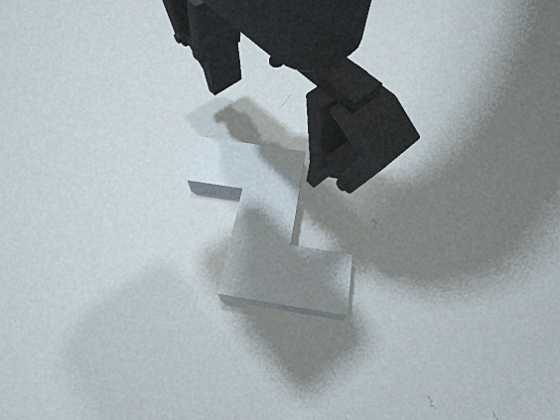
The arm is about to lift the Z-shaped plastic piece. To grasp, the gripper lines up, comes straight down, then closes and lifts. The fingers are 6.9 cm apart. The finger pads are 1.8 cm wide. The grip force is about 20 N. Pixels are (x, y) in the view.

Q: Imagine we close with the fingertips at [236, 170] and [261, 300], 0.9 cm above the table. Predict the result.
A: A finger hits the Z-shaped plastic piece on the way in.
